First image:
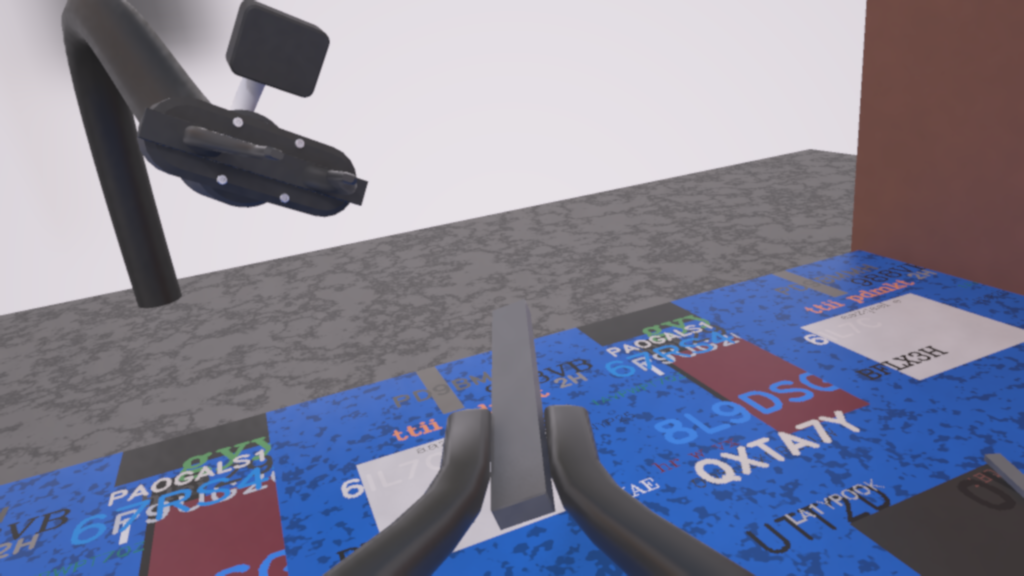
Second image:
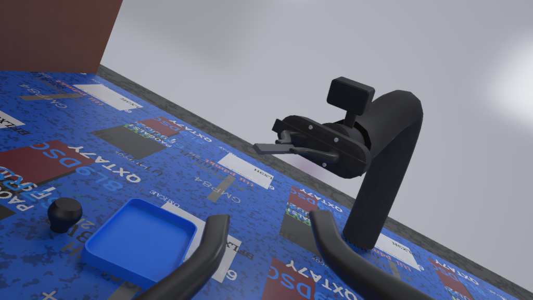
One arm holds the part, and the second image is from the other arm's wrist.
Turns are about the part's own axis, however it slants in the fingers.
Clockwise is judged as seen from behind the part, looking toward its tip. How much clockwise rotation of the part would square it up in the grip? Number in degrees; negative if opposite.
20

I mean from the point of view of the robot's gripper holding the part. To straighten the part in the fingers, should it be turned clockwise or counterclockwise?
clockwise

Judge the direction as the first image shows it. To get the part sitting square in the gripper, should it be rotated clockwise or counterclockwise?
clockwise

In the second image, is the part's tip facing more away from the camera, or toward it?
toward

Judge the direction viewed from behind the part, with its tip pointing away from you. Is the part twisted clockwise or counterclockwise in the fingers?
counterclockwise
